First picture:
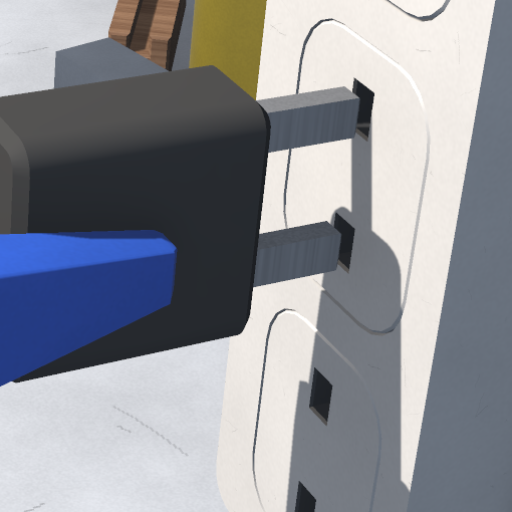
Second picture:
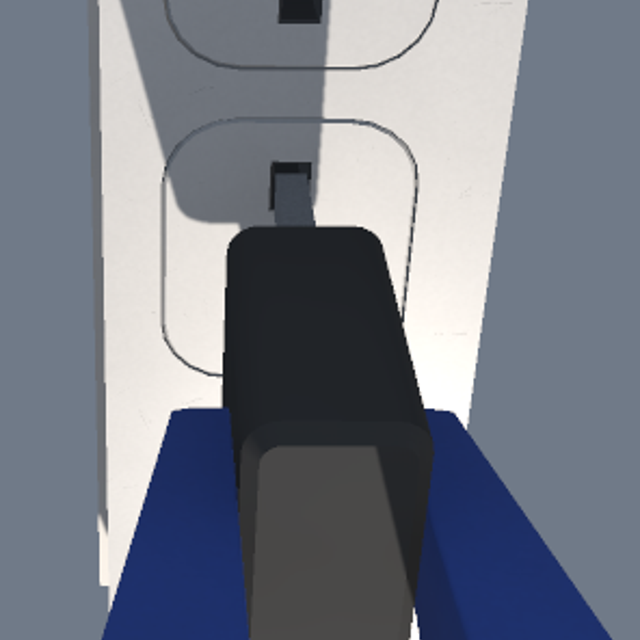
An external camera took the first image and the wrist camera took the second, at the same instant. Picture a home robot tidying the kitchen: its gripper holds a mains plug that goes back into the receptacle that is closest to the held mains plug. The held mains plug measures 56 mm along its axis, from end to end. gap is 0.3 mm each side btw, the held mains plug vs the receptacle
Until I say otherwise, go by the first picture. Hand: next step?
It's lined up and straight, so push it straight in.

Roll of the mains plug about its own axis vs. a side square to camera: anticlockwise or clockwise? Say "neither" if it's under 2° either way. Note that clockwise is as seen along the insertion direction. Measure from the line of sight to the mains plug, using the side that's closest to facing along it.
clockwise

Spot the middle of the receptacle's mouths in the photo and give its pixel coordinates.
(351, 177)

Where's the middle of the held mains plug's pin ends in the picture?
(343, 179)

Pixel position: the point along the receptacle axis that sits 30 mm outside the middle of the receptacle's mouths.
(168, 210)

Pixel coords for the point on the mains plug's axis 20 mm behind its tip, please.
(222, 201)

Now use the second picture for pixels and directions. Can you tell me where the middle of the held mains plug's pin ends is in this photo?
(285, 261)

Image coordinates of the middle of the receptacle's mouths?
(286, 255)

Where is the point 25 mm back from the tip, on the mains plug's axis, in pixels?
(302, 378)

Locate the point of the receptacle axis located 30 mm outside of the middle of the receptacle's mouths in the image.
(306, 398)

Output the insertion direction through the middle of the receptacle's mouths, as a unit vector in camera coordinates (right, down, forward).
[0.00, -0.47, 0.88]

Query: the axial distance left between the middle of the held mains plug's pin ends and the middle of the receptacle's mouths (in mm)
1

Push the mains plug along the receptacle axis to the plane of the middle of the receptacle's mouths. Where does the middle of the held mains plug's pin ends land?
(284, 255)

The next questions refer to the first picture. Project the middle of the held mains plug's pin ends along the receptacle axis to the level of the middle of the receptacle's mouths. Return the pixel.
(351, 178)
